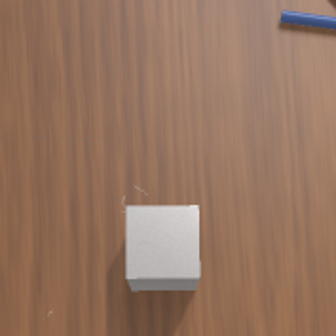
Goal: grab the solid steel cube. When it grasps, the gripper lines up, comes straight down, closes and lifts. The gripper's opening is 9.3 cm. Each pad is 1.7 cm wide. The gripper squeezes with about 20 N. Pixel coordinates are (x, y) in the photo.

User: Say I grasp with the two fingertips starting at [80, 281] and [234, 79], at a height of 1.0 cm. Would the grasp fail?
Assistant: Yes
